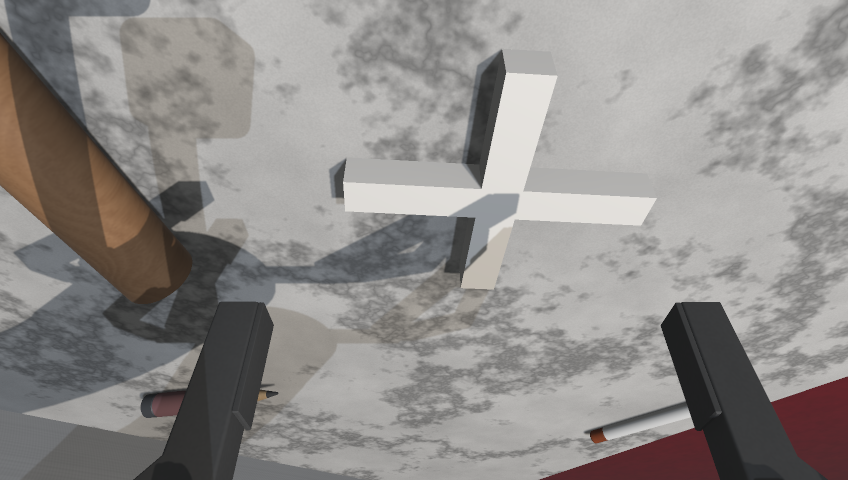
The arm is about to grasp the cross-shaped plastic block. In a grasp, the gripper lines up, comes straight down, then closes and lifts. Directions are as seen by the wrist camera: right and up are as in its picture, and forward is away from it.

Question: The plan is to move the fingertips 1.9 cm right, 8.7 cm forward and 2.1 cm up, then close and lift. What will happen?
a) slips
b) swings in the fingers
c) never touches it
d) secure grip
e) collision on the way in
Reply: d

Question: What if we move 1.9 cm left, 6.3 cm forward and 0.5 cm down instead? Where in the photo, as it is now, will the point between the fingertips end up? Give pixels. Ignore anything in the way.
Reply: (401, 301)
